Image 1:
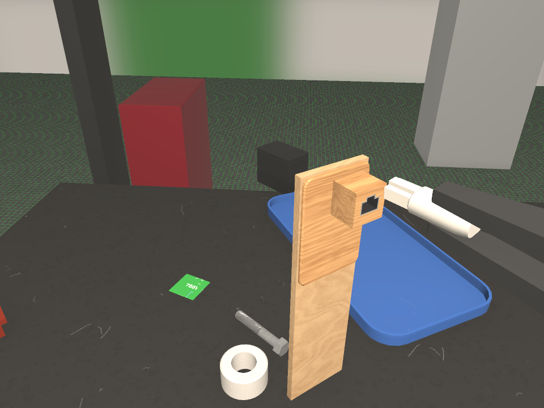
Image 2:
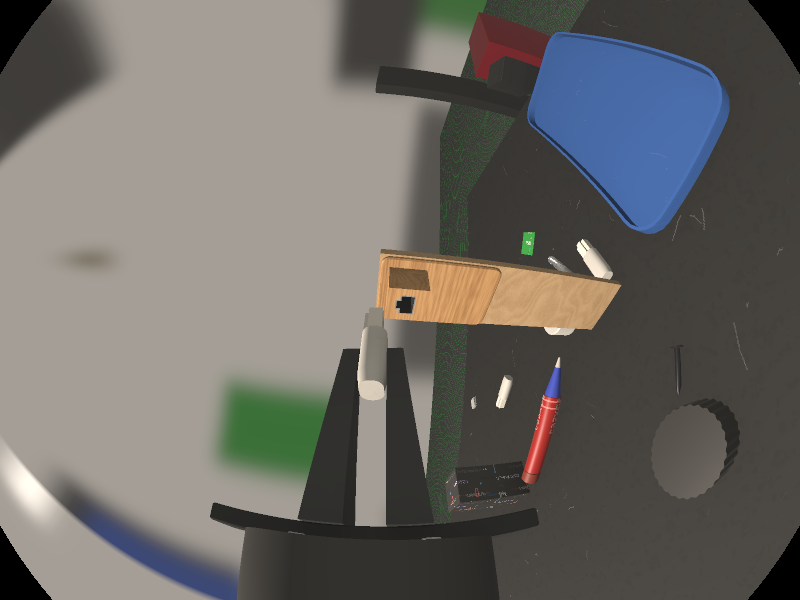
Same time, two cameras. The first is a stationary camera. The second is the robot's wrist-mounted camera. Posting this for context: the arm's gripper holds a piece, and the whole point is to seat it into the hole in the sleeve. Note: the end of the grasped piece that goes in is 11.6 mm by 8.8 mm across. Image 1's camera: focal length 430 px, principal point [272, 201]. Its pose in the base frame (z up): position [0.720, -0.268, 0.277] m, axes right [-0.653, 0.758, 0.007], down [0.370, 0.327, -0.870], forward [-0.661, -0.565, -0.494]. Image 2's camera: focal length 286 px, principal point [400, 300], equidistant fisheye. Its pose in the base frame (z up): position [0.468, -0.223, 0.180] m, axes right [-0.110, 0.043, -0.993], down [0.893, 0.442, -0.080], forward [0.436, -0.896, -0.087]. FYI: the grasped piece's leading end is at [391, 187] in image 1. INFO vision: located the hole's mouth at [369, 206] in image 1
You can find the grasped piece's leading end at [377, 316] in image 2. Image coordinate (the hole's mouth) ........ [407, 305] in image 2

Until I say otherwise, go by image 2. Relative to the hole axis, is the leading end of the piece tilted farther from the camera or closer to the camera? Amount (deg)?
farther, 5°
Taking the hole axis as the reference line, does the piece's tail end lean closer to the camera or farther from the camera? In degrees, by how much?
closer, 5°
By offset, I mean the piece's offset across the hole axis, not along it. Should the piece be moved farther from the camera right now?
Yes
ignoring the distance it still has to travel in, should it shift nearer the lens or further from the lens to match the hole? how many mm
further from the lens, 3 mm
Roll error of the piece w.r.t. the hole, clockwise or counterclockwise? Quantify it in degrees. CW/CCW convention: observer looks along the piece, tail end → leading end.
counterclockwise, 7°
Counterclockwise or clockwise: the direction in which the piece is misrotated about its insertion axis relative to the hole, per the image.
counterclockwise
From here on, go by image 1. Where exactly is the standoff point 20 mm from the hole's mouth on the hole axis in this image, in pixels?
[398, 223]
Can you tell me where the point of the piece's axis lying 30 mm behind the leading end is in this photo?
[445, 211]
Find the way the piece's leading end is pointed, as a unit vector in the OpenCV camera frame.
[-0.63, -0.38, 0.68]
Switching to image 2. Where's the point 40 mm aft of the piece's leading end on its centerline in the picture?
[372, 380]
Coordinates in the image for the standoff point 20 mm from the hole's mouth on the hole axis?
[408, 333]
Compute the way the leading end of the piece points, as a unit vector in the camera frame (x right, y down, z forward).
[-0.01, -0.60, 0.80]
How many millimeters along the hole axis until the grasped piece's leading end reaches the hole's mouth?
11 mm
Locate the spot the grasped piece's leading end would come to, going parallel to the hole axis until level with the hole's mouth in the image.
[377, 301]
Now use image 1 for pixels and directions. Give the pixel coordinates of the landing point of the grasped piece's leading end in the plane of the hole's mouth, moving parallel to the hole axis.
[375, 179]
